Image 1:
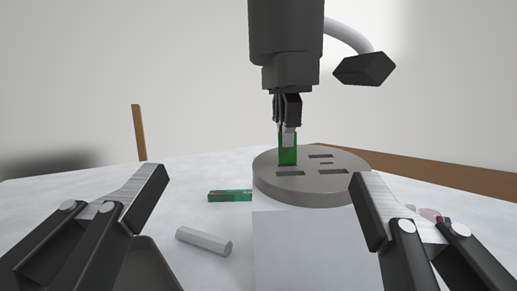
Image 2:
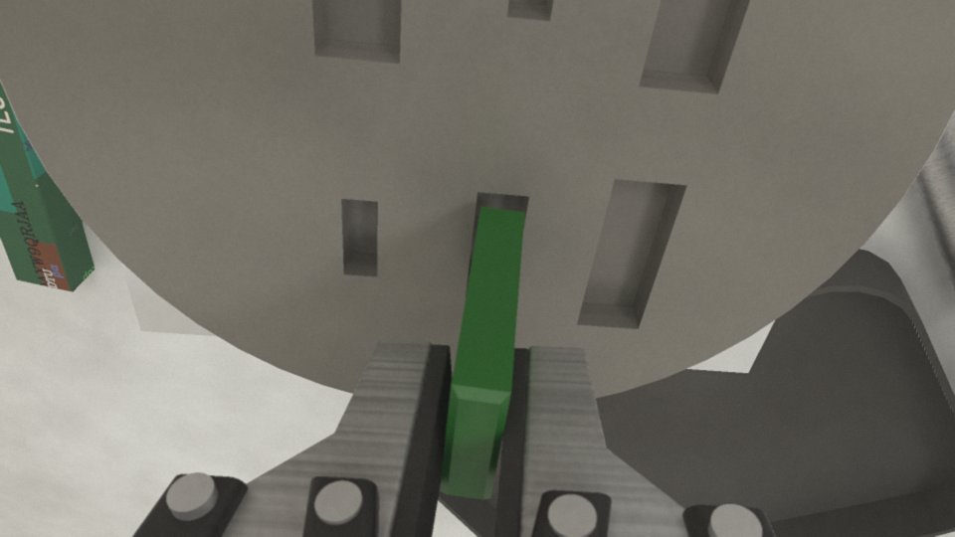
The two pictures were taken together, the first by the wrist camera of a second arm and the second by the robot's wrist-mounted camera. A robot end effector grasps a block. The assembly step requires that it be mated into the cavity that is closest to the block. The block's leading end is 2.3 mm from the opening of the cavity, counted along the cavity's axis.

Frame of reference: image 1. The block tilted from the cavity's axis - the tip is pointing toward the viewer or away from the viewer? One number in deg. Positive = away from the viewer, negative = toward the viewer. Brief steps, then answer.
If it were straight, the block would be seen about 66° from end-on
It's seen about 71° from end-on
Its back end leans 71 - 66 = 5° away from the viewer, so its tip points toward the viewer
Answer: -5
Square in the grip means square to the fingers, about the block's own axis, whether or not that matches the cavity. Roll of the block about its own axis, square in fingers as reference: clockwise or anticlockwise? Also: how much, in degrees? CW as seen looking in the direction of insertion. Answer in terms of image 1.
Clockwise, 8 degrees
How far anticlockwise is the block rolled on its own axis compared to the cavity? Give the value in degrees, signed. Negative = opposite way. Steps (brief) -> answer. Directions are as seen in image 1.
Across its tip, its midline runs from (279, 163) to (295, 162)
Matched to the cavity, that would run from (279, 163) to (295, 162)
So it's rolled about 0°
Answer: 0
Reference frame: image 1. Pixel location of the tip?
(287, 163)
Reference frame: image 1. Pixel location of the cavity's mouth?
(287, 164)
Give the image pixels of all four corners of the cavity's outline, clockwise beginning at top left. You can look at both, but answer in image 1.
(277, 163), (296, 163), (297, 165), (278, 166)
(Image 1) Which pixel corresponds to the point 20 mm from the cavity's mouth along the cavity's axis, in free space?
(287, 148)
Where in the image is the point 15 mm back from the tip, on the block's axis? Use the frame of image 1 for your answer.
(287, 150)
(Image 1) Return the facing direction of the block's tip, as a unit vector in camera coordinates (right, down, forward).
[0.04, 0.97, 0.23]
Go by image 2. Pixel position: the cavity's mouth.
(495, 250)
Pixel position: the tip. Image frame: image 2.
(495, 258)
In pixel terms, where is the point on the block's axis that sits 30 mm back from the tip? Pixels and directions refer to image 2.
(477, 407)
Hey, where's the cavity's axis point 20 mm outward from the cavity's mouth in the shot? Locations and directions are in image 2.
(497, 340)
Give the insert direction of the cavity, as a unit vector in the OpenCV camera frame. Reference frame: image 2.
[0.00, -0.63, 0.77]
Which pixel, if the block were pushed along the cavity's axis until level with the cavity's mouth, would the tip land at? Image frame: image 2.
(495, 249)
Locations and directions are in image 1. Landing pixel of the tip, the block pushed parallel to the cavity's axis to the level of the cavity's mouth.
(287, 164)
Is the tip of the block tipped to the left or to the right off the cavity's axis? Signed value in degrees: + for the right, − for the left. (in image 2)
5
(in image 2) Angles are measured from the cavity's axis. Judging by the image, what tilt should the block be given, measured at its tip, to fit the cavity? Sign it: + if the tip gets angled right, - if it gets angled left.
-5°
